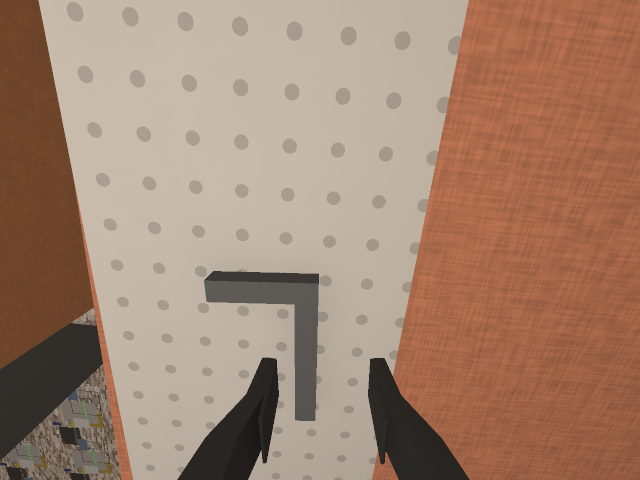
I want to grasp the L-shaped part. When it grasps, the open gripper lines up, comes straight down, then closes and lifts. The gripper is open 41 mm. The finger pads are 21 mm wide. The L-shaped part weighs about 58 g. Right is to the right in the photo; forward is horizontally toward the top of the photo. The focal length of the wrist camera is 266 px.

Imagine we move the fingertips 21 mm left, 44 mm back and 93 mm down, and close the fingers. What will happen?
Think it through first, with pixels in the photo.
Open fingertips: (273, 330) and (321, 330)
Their height above the table: 7 mm
Way in: clear.
The fingers overlap it by 10 mm from their tips.
Width at the pads: 17 mm
Once gripped, the pads press on it head-on.
Weight: about 58 g
Center of mass: (289, 331), 14 mm horizontally from the middle of where it's gripped
The pads can hold that.
Answer: It's held firmly, and lifts cleanly.

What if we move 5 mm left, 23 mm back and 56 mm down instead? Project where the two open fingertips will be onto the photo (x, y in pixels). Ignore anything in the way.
(285, 338) and (345, 338)

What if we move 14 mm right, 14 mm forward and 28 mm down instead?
(312, 315) and (388, 315)
